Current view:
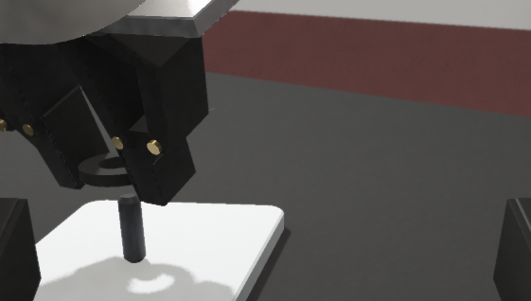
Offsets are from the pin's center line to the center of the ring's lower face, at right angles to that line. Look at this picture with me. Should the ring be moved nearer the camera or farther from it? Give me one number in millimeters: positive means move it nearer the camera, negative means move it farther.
+1.8 mm
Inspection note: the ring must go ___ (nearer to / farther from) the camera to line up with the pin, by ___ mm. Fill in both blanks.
Nearer to, 1.8 mm
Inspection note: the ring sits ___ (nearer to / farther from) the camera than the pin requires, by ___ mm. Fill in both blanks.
Farther from, 1.8 mm
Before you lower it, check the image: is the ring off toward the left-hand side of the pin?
Yes
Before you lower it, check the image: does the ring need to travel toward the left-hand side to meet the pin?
No
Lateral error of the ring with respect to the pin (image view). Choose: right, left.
Left
